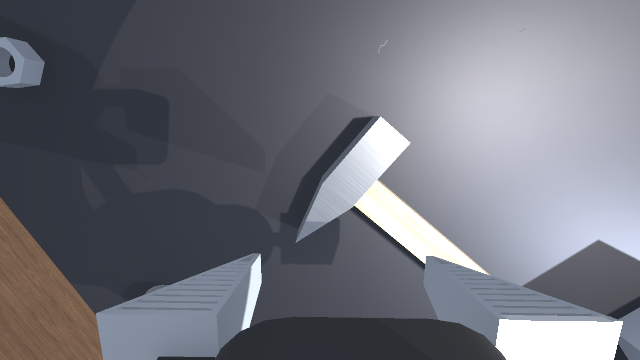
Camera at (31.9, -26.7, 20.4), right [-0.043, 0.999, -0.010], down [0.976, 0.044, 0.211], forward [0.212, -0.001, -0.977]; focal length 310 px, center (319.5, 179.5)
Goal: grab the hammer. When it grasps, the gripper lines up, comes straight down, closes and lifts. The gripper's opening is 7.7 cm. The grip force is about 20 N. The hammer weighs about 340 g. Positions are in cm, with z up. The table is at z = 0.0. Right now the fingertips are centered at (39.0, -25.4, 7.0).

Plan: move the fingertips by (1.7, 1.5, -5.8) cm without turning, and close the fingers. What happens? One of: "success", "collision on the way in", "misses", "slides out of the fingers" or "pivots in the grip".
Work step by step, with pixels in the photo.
Open fingertips: (300, 249) and (416, 251)
Their height above the table: 1.2 cm
Way in: a finger hits the hammer at (419, 243).
Answer: collision on the way in

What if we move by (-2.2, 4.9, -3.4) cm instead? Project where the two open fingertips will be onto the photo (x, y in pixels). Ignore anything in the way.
(359, 206) and (496, 208)

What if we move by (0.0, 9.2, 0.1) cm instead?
(457, 278) and (623, 280)
